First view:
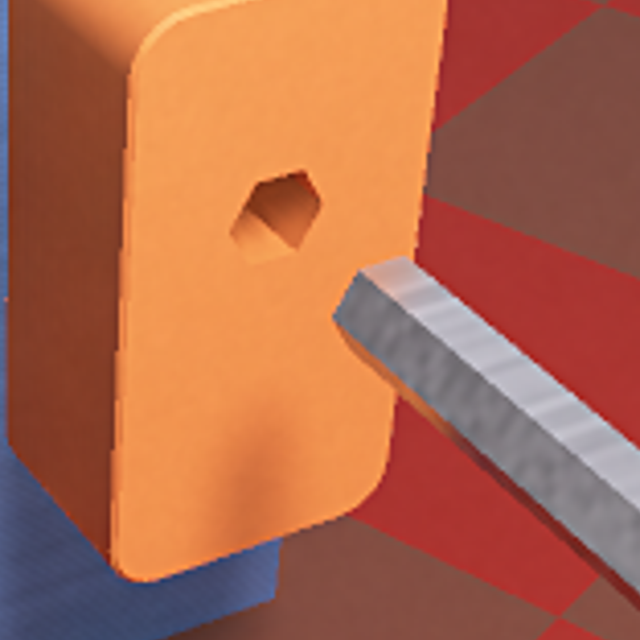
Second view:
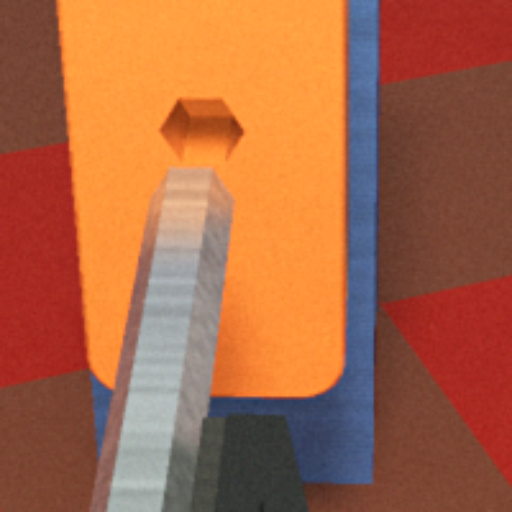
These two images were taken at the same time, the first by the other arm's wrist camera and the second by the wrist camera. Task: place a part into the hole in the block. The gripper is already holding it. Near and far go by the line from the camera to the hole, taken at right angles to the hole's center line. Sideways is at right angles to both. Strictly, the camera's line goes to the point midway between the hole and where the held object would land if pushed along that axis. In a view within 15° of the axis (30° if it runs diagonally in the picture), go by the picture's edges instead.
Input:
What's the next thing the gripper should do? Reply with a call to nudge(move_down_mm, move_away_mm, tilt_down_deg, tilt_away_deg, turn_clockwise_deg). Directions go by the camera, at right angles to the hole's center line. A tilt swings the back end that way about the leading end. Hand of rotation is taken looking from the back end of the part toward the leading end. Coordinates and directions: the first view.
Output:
nudge(0.2, -0.1, 0, 0, 0)
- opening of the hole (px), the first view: (276, 218)
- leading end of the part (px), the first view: (373, 299)
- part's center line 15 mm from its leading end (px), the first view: (536, 440)
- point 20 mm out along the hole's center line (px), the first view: (476, 393)
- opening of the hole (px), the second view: (202, 131)
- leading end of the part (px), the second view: (193, 196)
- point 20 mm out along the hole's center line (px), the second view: (178, 271)
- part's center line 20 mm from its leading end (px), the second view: (168, 351)
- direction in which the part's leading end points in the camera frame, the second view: [0.00, -0.56, 0.83]
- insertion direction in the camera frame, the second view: [0.01, -0.57, 0.82]
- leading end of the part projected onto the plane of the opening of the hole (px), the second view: (203, 130)
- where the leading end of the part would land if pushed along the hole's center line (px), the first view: (278, 216)
